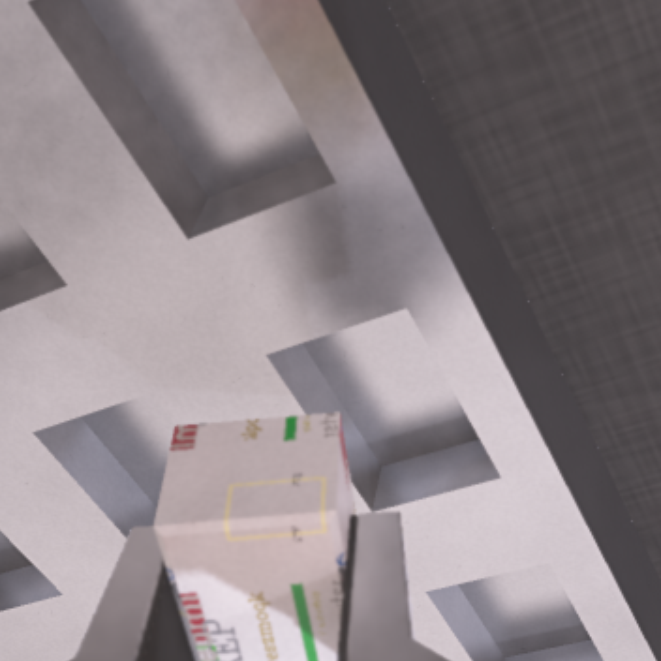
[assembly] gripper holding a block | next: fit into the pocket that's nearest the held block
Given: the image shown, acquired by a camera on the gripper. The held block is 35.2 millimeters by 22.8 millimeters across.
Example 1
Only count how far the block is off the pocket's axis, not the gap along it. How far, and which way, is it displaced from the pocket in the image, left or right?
13.3 mm left
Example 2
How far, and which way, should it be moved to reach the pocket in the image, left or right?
13.3 mm right
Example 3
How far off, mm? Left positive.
13.3 mm
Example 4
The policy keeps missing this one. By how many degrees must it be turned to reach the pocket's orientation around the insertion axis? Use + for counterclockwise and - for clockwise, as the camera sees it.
21°
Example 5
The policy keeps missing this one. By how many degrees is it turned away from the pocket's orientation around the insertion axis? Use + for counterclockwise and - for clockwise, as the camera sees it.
-21°
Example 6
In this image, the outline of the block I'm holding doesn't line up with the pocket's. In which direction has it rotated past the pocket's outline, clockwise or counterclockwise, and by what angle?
Clockwise, 21°.
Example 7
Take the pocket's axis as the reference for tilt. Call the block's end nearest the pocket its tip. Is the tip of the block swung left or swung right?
It's swung left.
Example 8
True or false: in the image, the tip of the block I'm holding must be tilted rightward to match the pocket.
True
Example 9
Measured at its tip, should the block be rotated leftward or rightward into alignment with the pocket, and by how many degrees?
Rightward, 7°
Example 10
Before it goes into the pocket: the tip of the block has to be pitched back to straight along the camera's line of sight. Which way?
Toward the lens
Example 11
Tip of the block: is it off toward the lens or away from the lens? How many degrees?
Away from the lens, 6°
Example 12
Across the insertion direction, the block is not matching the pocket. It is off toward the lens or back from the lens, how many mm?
Toward the lens, 6.1 mm.
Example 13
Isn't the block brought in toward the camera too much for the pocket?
Yes
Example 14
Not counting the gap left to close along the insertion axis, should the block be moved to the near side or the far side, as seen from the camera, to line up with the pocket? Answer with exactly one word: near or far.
far
